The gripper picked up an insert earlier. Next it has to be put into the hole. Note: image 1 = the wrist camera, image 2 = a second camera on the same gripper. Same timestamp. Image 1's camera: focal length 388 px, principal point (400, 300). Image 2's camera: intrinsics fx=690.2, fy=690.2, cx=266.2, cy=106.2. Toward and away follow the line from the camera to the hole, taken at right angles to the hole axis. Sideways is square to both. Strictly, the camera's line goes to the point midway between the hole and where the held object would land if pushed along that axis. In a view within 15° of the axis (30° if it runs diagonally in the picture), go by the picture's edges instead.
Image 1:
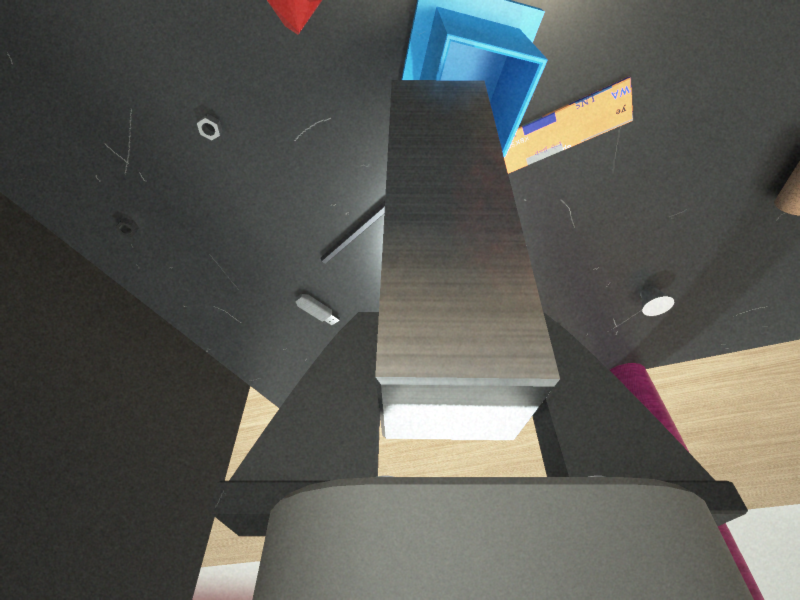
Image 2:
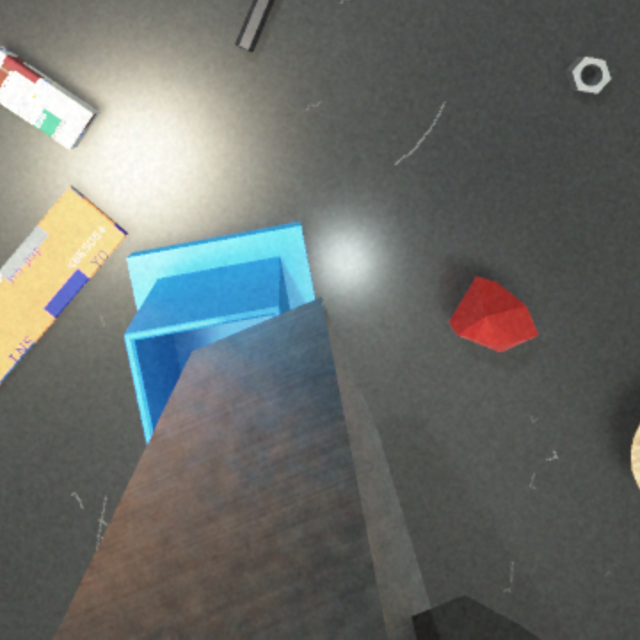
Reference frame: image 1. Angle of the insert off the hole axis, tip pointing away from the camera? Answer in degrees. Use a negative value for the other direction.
-5
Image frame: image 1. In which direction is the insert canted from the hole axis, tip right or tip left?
Right
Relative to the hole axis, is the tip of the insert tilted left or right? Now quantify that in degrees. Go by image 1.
Right, 4°
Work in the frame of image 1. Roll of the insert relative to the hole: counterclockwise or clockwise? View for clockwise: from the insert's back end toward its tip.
Counterclockwise
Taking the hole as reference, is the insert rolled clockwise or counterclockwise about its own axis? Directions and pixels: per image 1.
Counterclockwise
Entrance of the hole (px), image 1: (479, 102)
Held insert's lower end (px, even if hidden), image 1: (434, 123)
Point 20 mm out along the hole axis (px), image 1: (486, 119)
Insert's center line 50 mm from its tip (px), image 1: (439, 190)
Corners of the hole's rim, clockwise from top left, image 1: (451, 42), (540, 64), (502, 152), (425, 136)
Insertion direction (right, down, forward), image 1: [-0.02, -0.73, 0.68]
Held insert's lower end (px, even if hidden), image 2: (284, 388)
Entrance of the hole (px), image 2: (216, 396)
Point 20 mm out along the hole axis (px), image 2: (209, 431)
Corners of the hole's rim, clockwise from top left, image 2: (133, 341), (272, 316), (298, 452), (161, 475)
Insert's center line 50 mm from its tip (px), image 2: (281, 473)
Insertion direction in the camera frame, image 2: [0.03, -0.06, 1.00]
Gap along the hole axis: 18.3 mm
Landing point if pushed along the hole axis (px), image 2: (284, 361)
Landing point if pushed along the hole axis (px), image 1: (431, 108)
